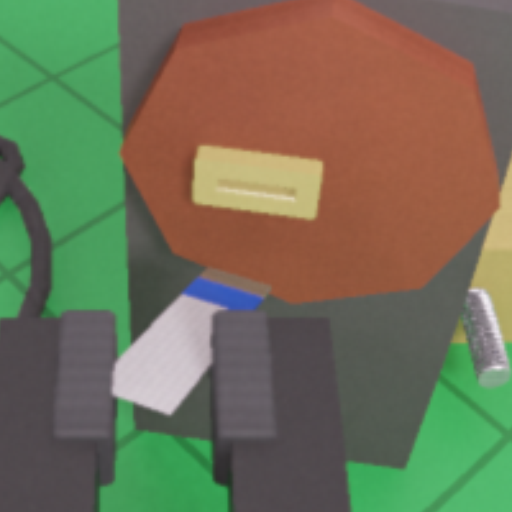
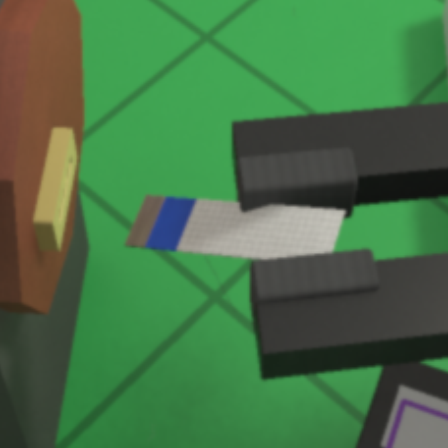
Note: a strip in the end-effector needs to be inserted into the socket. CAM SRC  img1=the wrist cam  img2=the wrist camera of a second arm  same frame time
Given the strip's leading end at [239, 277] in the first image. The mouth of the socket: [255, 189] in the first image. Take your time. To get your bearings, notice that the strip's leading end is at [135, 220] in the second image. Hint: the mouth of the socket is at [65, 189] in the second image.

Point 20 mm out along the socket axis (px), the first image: [238, 288]
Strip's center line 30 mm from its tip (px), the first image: [155, 372]
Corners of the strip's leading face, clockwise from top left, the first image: [208, 266], [272, 286], [271, 289], [207, 269]
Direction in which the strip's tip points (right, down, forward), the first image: [0.40, -0.47, 0.78]
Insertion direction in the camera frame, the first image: [0.18, -0.80, 0.58]
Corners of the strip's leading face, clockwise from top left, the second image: [146, 194], [147, 196], [125, 246], [124, 244]
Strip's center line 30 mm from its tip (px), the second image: [296, 234]
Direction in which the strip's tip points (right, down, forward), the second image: [-0.91, -0.02, 0.42]
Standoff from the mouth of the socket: 11.1 mm
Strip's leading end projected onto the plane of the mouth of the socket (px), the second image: [70, 216]
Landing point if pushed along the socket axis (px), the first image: [249, 224]

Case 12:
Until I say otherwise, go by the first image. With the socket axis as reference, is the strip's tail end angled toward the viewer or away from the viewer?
Toward

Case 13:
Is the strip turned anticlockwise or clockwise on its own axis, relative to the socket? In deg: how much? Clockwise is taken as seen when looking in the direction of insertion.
0°

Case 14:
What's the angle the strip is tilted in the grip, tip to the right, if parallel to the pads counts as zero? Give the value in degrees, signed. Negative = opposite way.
24

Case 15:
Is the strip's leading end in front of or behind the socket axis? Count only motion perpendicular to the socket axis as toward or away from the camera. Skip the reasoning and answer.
Behind

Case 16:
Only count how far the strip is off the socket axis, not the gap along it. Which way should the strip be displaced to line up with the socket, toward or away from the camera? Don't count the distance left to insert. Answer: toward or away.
toward

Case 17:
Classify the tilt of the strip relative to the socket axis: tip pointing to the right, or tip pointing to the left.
Right

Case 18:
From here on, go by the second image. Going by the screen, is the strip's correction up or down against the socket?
The correction is up on the screen.

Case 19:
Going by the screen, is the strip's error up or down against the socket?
The error is down on the screen.
